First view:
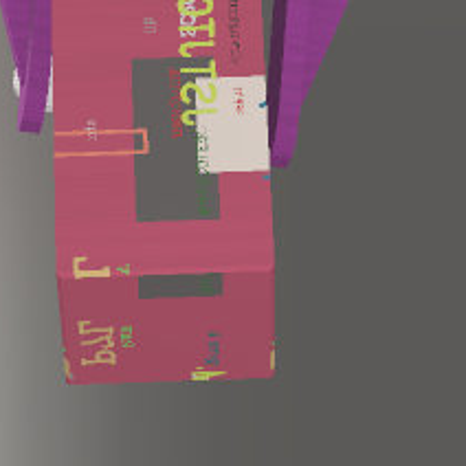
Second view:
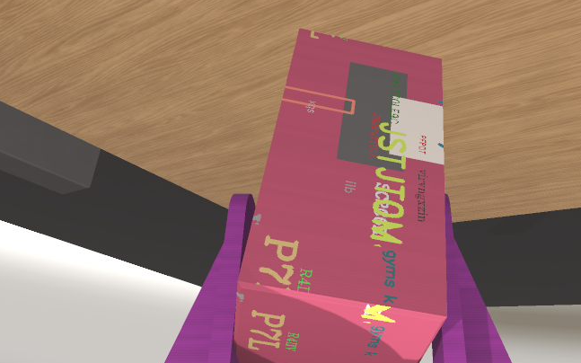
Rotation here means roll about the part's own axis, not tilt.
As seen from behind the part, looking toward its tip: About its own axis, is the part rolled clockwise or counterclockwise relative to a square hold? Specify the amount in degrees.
11.0 degrees clockwise

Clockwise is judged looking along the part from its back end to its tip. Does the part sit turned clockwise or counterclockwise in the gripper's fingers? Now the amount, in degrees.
11.0 degrees clockwise

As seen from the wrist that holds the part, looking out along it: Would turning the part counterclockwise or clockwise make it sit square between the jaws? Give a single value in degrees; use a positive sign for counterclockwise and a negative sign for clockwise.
11.0

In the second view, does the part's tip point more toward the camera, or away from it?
away

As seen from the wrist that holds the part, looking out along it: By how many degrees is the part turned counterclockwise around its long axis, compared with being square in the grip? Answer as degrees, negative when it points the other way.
-11.0
